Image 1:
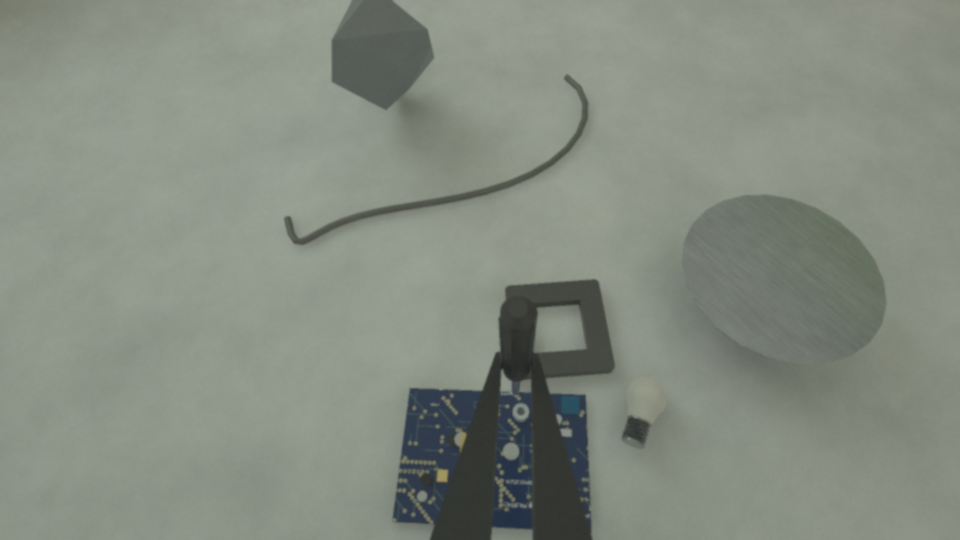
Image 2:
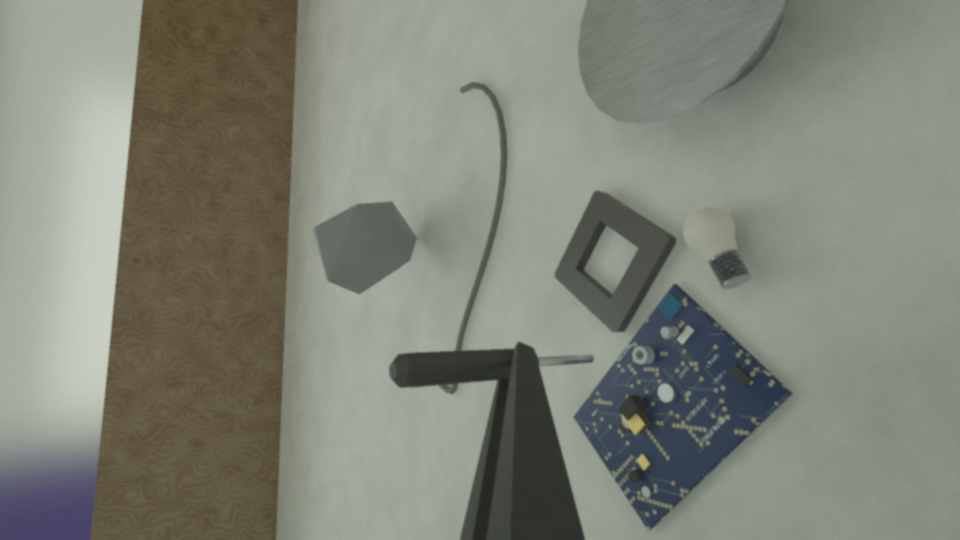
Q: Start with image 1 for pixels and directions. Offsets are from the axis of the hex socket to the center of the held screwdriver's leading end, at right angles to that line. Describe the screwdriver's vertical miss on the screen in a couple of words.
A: Too far up
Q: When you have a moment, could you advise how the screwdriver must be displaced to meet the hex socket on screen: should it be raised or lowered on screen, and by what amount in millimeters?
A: Lowered, 2 mm
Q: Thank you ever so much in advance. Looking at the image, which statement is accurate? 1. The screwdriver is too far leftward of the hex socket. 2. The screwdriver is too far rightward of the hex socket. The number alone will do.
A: 1
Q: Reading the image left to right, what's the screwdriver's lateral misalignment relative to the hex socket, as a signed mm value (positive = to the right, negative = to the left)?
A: -3 mm
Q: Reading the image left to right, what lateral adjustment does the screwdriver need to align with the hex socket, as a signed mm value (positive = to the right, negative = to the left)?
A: +3 mm
